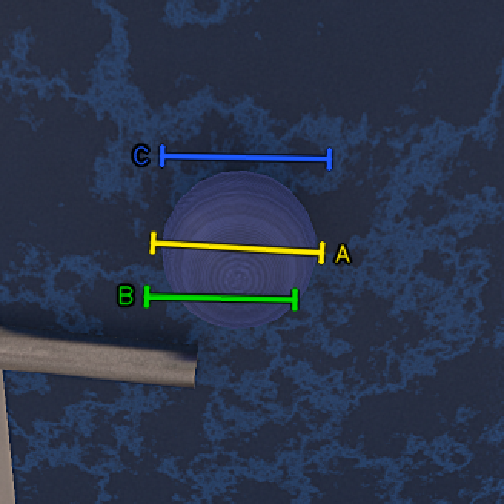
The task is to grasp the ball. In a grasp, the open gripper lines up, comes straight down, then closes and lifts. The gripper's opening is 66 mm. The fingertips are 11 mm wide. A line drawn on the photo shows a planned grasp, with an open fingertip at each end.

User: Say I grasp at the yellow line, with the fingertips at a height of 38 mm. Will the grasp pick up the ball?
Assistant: Yes.
